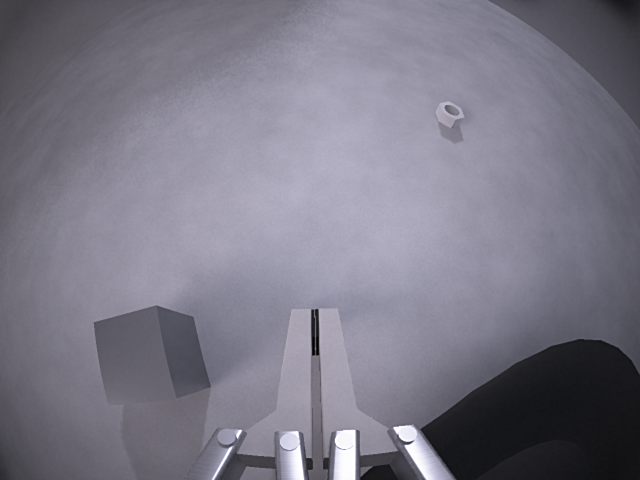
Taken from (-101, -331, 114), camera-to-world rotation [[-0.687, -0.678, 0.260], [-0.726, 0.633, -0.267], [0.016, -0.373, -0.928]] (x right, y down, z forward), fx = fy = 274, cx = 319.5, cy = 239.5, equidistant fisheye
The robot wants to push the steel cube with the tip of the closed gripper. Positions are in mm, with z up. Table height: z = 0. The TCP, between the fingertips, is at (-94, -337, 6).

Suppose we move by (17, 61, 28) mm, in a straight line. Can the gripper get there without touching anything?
No

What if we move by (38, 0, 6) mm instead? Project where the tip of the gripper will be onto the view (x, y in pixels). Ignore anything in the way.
(251, 247)

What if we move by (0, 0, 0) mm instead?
(315, 318)

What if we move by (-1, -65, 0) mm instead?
(420, 219)
